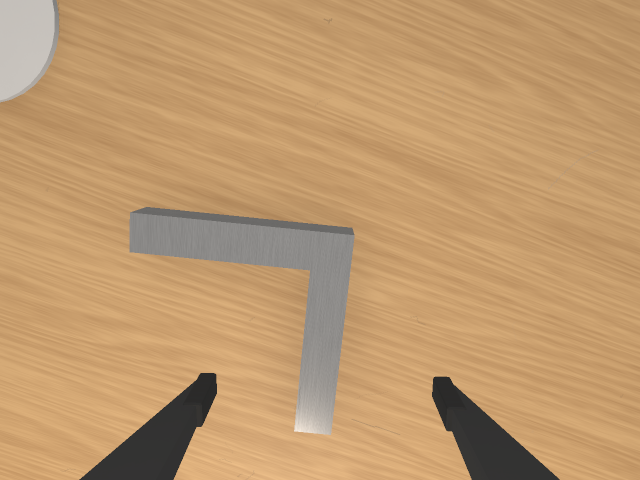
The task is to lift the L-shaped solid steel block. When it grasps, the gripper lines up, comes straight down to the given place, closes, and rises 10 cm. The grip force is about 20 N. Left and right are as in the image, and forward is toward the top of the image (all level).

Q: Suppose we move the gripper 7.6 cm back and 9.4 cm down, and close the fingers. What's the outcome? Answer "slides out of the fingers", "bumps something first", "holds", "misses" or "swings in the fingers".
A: swings in the fingers
